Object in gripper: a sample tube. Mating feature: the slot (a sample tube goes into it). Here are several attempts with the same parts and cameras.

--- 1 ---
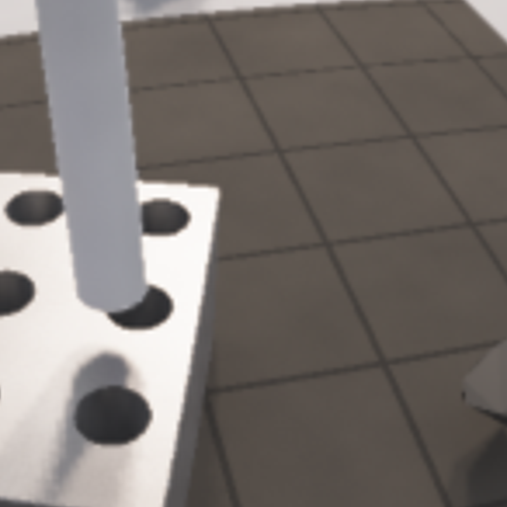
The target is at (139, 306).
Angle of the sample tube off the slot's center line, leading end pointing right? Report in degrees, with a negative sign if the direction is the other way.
3
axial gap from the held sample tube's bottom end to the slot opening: 10.2 mm

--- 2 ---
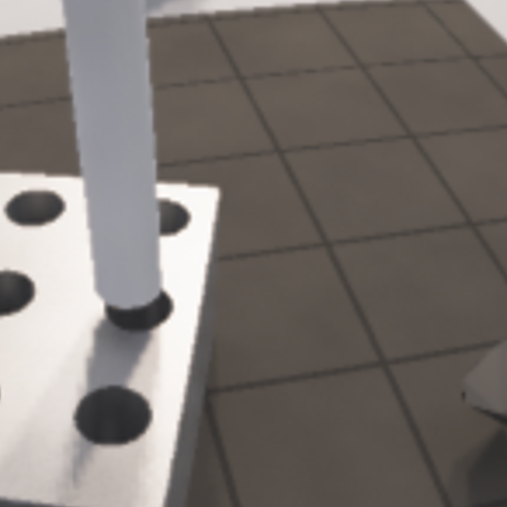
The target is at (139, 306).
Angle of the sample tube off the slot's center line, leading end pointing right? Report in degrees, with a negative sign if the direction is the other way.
2
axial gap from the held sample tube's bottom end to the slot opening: 5.3 mm

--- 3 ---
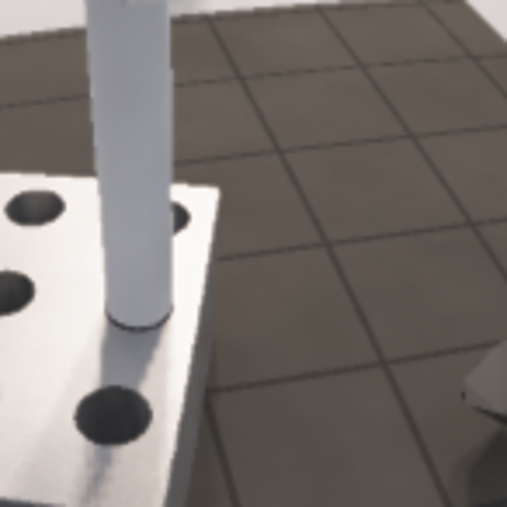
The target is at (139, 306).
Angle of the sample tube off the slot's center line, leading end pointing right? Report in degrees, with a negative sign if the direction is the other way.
0
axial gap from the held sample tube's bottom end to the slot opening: 0.1 mm

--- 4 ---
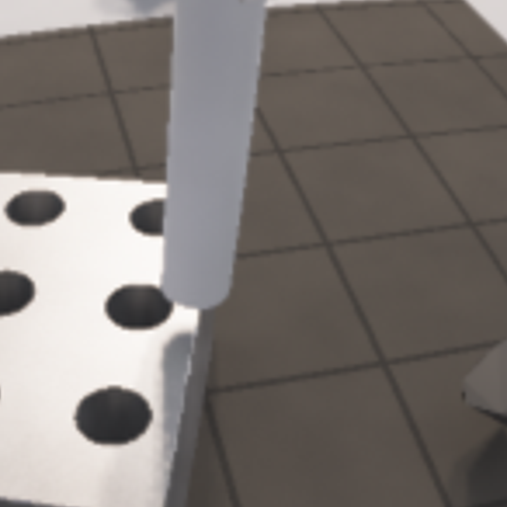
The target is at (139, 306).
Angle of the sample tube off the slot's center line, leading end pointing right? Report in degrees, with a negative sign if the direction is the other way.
-3
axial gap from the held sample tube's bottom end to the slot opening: 7.6 mm

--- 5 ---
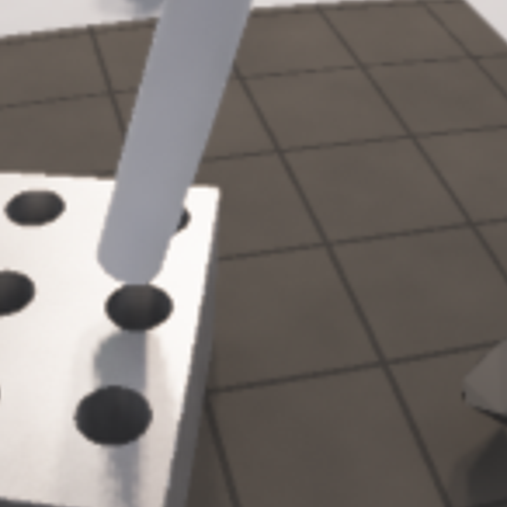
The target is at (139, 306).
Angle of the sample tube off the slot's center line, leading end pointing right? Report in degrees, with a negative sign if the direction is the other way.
-15
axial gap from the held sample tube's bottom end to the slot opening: 10.4 mm

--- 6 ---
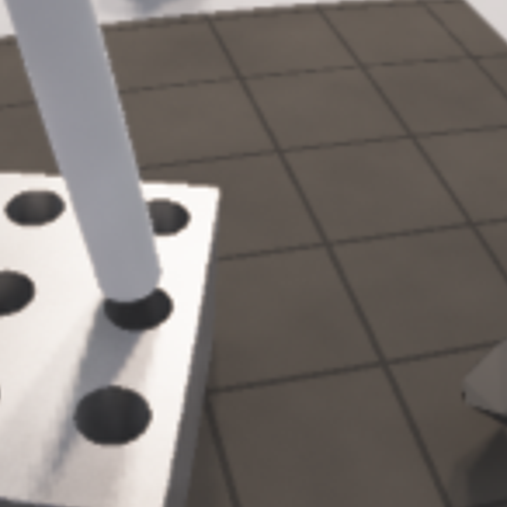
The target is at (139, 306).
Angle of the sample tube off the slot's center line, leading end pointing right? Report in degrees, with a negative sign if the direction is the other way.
10
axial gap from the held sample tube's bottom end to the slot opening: 3.8 mm

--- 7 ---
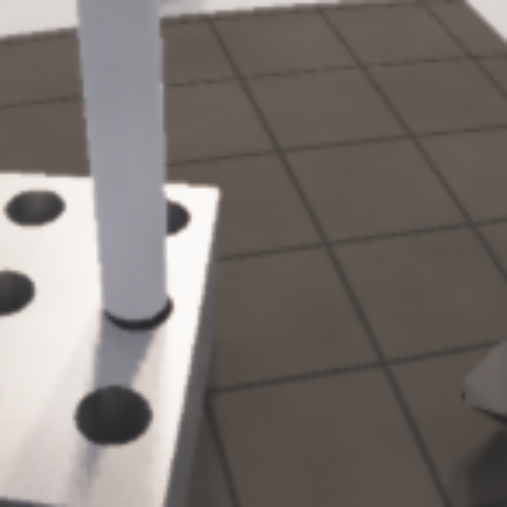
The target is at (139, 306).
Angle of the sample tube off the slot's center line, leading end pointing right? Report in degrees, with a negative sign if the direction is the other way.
1
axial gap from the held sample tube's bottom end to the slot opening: 0.4 mm

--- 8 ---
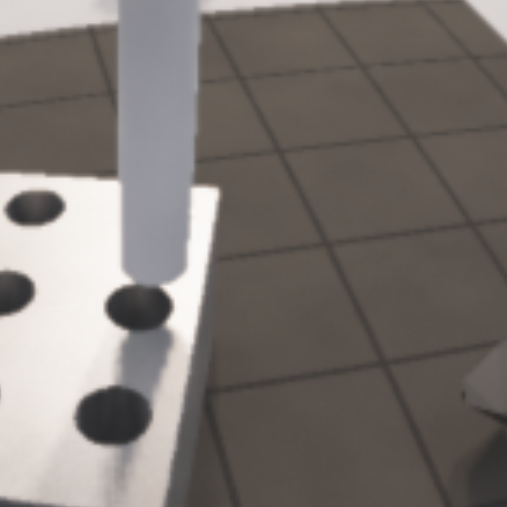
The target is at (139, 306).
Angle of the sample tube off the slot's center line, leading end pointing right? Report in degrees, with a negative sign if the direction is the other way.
-2
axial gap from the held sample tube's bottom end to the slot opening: 9.7 mm
